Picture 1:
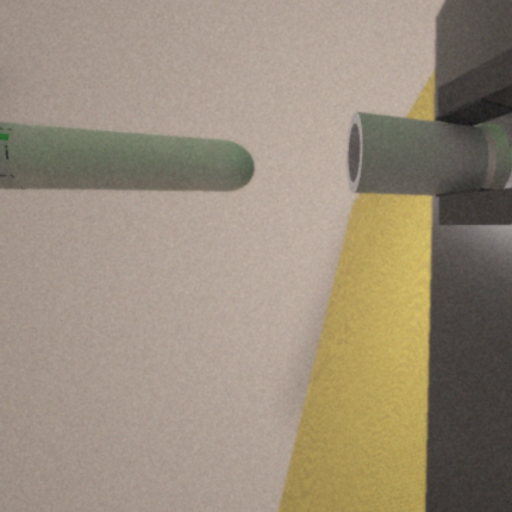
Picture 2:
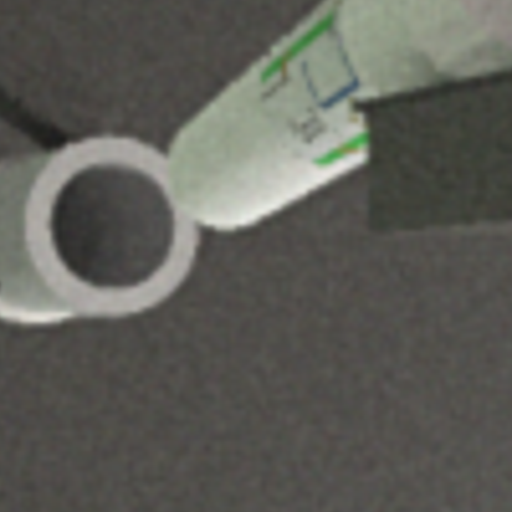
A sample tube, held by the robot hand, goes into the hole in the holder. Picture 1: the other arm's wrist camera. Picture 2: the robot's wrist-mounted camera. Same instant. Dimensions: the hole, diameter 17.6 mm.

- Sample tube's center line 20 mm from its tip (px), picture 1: (163, 163)
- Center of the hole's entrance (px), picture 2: (113, 225)
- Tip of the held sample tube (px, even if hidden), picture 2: (210, 180)
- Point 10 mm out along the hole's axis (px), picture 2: (135, 222)
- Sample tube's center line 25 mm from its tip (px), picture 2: (272, 136)
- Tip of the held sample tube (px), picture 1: (254, 167)

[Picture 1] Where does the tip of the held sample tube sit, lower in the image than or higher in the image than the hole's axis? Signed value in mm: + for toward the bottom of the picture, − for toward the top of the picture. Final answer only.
5.9

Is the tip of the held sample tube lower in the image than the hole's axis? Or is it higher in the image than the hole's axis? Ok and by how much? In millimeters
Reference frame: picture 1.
Lower, 5.9 mm
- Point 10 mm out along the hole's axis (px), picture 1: (319, 150)

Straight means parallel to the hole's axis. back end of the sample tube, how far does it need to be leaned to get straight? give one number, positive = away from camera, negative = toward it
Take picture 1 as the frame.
+8°

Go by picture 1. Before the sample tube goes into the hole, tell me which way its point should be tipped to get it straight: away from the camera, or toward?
Toward
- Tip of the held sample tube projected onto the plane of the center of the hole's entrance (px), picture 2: (142, 194)
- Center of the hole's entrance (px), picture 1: (353, 153)
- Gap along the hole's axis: 27.1 mm
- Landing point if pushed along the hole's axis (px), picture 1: (353, 172)
